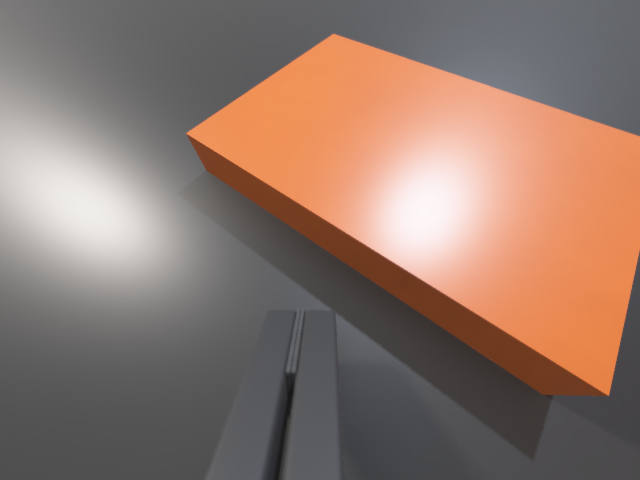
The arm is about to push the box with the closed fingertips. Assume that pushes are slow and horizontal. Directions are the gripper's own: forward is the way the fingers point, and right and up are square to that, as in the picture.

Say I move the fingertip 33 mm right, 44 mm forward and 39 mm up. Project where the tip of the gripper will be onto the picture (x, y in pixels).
(371, 206)

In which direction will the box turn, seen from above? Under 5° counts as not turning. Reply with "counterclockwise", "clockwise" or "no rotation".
no rotation

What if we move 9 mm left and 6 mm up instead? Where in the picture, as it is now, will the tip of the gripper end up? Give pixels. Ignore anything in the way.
(278, 313)

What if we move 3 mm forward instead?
(302, 322)
